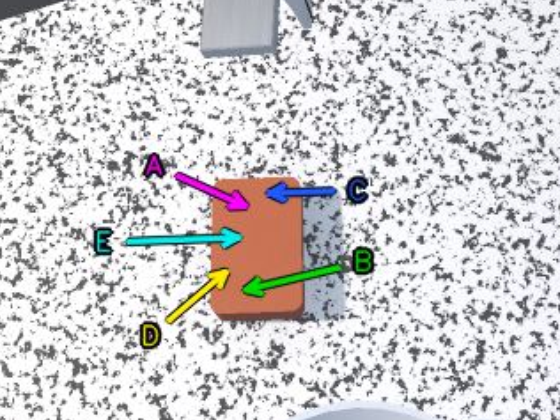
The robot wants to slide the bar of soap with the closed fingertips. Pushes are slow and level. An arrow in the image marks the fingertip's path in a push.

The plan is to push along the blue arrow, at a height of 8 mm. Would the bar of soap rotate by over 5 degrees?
Yes

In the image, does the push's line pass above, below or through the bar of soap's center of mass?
Above it

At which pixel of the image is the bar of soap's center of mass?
(258, 248)

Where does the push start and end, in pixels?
From (332, 191) to (269, 193)
